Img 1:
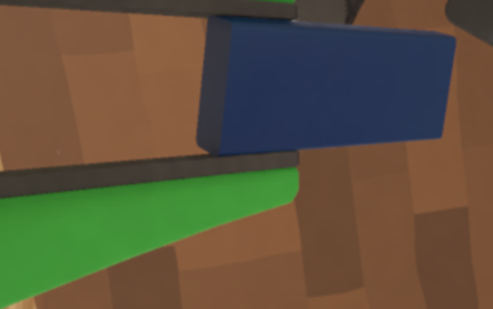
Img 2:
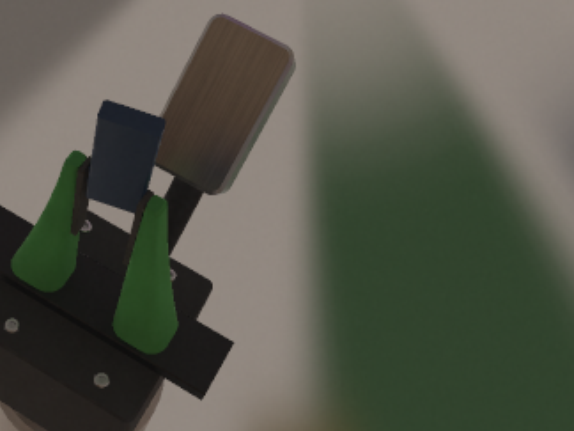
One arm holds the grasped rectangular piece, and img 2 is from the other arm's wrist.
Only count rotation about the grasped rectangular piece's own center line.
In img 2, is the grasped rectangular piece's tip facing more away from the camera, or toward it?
toward
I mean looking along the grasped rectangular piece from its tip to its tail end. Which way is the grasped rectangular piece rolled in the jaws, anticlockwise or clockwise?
anticlockwise
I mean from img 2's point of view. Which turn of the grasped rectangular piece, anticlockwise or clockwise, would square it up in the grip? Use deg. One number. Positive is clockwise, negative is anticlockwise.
+13.0
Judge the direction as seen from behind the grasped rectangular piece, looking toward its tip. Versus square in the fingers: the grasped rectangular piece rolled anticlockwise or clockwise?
clockwise
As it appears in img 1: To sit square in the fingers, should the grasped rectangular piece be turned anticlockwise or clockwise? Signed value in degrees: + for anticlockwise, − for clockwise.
+13.0
